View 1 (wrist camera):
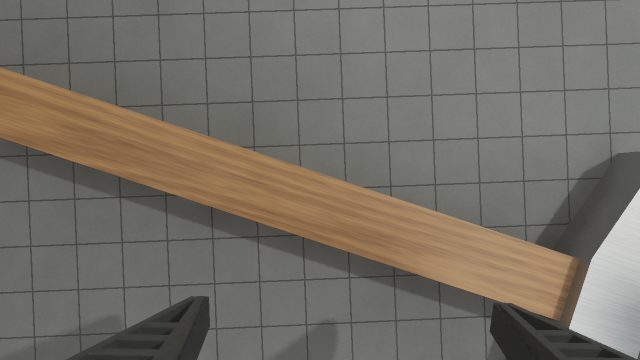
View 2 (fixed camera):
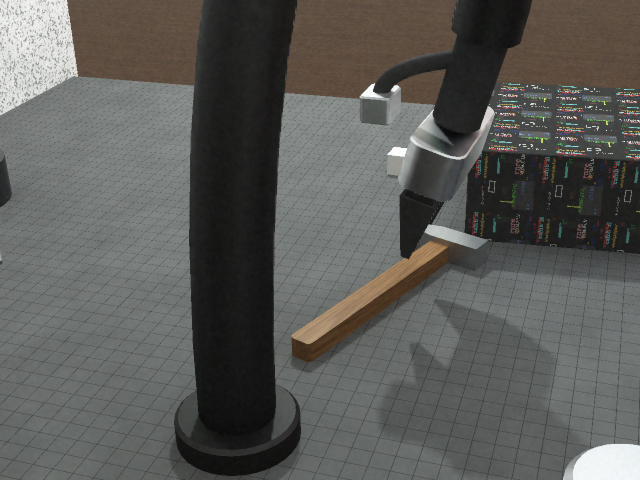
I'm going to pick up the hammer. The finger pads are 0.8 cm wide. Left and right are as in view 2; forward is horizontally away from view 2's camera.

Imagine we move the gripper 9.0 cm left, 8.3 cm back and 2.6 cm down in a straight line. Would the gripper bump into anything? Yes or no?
No
